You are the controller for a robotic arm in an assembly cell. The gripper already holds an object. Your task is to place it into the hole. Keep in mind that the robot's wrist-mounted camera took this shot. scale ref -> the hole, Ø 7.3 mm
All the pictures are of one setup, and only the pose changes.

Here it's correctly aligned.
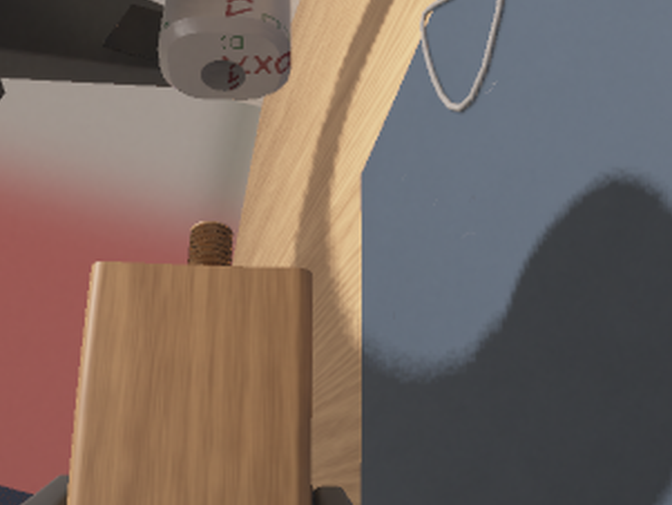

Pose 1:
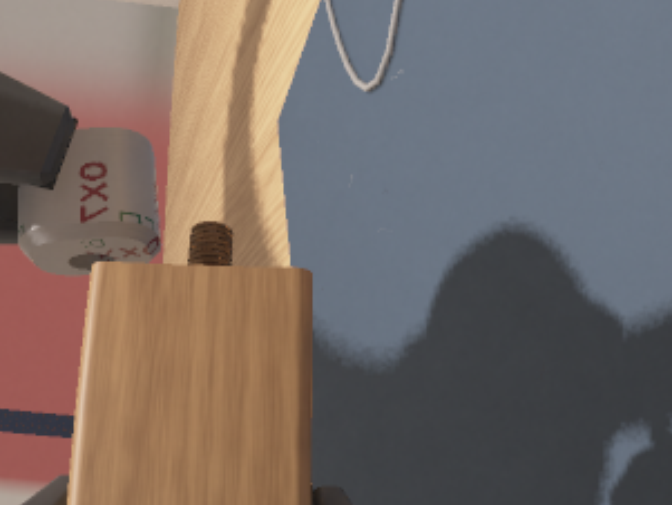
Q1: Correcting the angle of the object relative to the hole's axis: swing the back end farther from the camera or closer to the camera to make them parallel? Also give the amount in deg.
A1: 9 degrees farther
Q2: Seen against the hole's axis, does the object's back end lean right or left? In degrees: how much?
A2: 9 degrees left
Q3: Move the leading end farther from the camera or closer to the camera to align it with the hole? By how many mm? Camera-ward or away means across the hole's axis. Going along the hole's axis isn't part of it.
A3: 13.7 mm farther
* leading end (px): x=211, y=231
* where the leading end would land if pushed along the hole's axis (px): x=210, y=220
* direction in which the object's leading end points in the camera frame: [-0.01, -0.73, 0.68]

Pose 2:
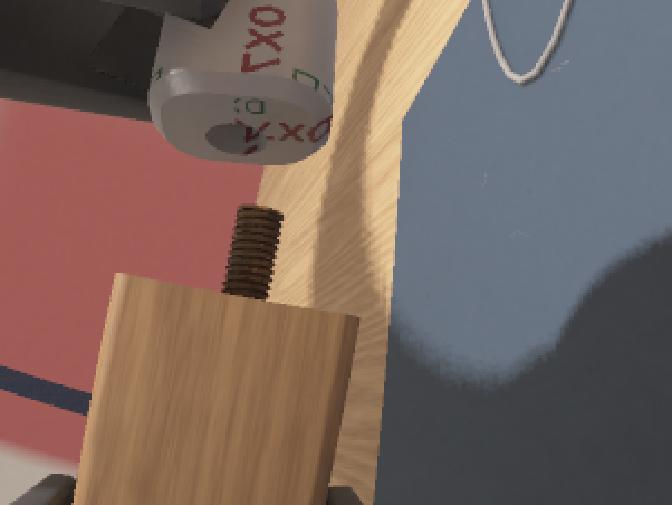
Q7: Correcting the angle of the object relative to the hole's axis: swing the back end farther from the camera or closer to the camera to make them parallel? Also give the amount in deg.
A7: 10 degrees closer
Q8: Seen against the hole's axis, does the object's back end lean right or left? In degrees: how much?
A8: 4 degrees left
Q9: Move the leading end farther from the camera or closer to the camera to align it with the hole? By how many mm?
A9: 6.5 mm closer
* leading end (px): x=261, y=211
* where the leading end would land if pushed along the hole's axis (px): x=265, y=169
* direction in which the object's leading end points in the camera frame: [0.17, -0.90, 0.41]

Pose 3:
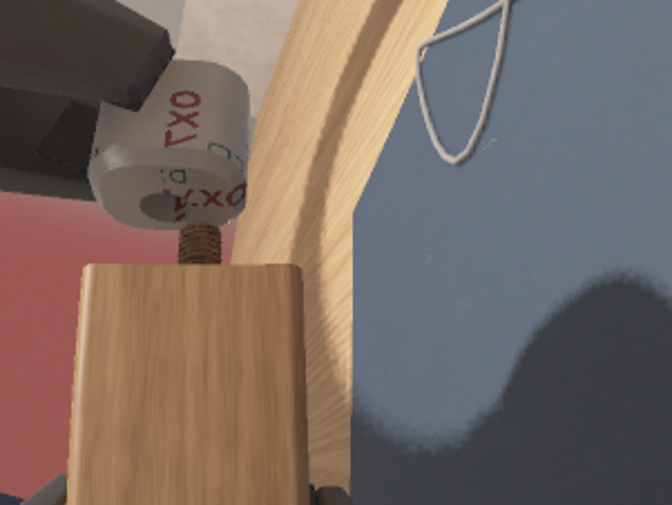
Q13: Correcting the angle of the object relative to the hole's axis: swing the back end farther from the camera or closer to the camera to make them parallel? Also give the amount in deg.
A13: 1 degree farther
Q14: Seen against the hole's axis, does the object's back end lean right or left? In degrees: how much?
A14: 2 degrees right
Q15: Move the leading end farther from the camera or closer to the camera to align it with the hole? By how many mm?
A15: 2.8 mm closer
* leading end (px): x=200, y=232
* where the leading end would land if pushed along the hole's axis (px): x=201, y=222
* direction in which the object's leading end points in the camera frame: [-0.04, -0.72, 0.69]

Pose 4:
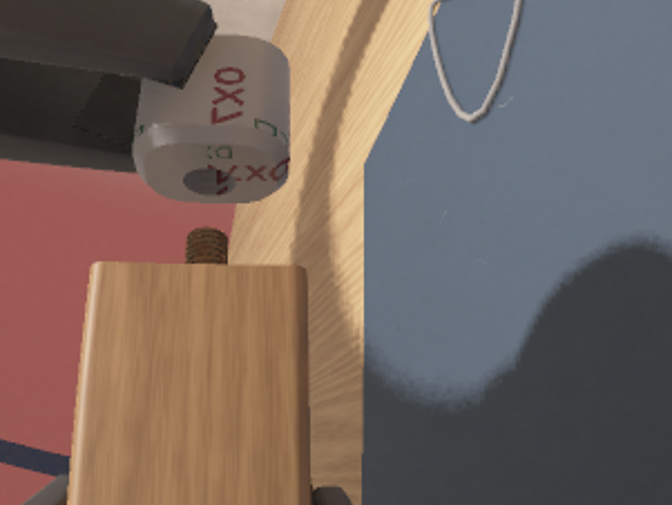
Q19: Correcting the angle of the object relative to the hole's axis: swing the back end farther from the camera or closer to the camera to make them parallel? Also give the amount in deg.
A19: 8 degrees farther
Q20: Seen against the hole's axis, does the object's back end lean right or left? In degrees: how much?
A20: 0 degrees
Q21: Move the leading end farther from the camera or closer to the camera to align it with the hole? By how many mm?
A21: 5.6 mm closer
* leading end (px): x=207, y=238
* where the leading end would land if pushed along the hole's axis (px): x=209, y=202
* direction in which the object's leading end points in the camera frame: [-0.03, -0.69, 0.72]

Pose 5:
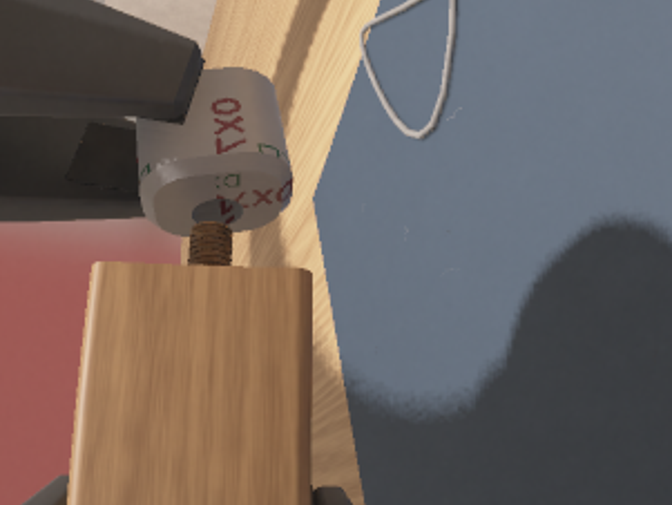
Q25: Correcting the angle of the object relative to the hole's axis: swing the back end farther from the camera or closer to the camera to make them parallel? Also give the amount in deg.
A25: 0 degrees
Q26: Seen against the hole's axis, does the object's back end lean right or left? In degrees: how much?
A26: 9 degrees left
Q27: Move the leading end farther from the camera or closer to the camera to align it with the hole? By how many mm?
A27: 0.6 mm farther
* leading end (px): x=211, y=231
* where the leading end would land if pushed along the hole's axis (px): x=209, y=212
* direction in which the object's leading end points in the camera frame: [-0.01, -0.73, 0.68]

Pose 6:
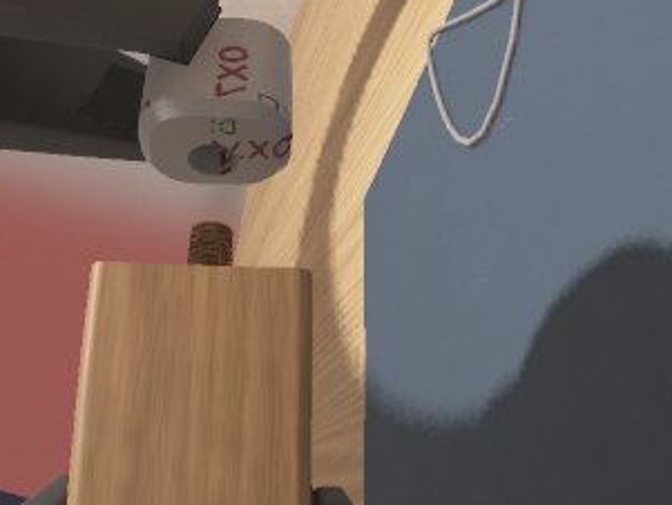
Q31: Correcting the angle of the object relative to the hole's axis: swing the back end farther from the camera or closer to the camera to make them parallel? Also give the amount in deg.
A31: 0 degrees
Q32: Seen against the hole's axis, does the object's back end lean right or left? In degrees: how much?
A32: 0 degrees
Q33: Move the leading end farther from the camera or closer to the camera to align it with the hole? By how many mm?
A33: 4.1 mm closer
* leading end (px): x=211, y=231
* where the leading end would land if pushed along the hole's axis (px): x=215, y=177
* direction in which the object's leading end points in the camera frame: [-0.01, -0.73, 0.68]

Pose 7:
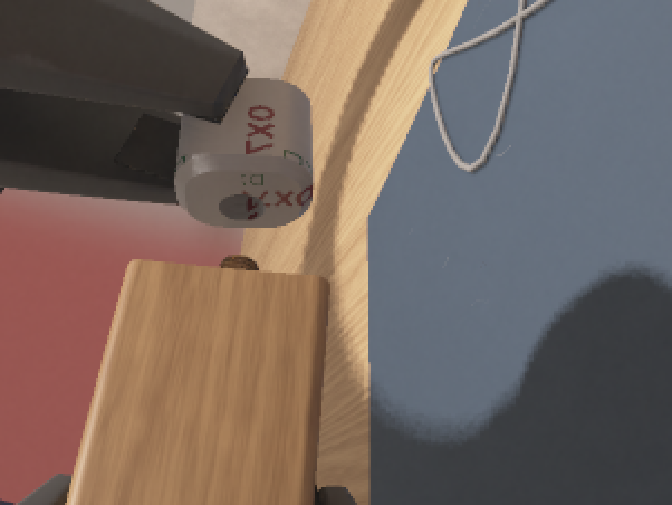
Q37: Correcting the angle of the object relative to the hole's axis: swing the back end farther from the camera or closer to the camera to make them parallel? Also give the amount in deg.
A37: 14 degrees farther
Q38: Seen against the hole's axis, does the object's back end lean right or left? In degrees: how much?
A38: 5 degrees left
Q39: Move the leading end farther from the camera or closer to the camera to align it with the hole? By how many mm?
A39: 0.3 mm closer
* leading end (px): x=239, y=267
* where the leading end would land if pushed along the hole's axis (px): x=241, y=208
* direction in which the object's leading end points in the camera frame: [0.06, -0.53, 0.84]
